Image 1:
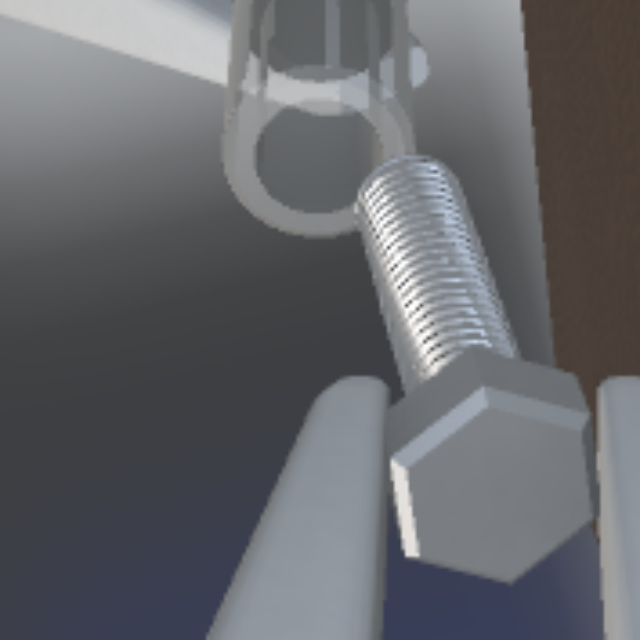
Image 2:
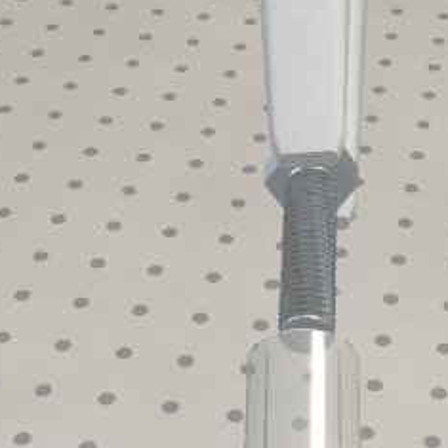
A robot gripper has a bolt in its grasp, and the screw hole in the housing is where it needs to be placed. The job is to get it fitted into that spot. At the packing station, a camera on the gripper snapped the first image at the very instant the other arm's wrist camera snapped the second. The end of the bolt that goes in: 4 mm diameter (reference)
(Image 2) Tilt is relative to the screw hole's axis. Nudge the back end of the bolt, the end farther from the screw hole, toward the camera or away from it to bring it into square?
Toward the camera
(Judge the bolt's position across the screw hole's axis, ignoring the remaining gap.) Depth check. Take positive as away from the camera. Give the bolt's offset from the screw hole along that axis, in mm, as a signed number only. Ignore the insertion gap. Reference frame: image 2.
+3.3
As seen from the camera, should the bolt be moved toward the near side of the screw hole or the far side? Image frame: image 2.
near
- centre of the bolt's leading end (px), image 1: (408, 200)
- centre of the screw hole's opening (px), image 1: (318, 156)
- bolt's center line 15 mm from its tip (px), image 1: (482, 437)
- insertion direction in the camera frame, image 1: [-0.05, -0.30, 0.95]
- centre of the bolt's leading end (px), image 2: (306, 336)
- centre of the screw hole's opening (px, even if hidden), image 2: (303, 356)
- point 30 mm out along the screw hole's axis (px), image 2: (305, 33)
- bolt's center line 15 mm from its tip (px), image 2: (310, 187)
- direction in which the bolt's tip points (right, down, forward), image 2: [0.00, 0.66, -0.75]
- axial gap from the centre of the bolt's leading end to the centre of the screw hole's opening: 3.7 mm
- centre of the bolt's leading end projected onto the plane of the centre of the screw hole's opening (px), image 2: (306, 383)
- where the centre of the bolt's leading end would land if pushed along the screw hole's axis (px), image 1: (405, 149)
